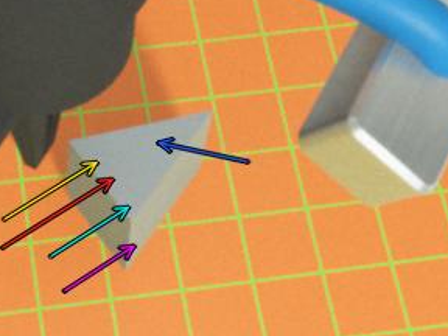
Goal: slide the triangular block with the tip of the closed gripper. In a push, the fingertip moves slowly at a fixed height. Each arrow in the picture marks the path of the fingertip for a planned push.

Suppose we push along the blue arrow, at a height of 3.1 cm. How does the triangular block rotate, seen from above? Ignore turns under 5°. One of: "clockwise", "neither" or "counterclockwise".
counterclockwise
